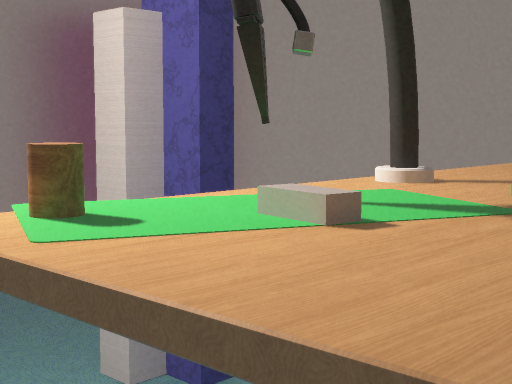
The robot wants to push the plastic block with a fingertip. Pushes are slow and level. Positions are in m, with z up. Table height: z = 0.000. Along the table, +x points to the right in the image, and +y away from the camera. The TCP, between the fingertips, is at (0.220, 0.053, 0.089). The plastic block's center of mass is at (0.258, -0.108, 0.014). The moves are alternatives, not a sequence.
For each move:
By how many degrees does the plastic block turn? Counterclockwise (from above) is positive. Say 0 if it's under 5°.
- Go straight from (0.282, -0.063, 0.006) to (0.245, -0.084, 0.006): 33
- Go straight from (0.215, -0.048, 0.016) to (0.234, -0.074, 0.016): 0
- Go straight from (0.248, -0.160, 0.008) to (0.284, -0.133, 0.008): 33
